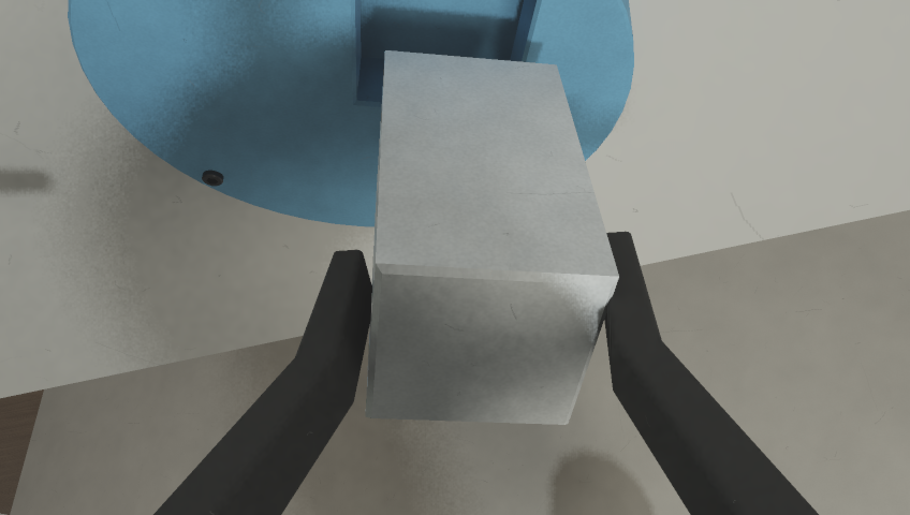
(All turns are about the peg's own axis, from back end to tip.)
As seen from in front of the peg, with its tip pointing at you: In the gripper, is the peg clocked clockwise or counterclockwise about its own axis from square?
Counterclockwise
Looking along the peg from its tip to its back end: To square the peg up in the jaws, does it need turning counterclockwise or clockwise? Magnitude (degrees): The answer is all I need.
Clockwise, 15°
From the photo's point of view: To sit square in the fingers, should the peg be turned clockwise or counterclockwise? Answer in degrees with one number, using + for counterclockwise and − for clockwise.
15
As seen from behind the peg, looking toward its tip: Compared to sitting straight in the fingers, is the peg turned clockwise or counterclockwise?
Clockwise
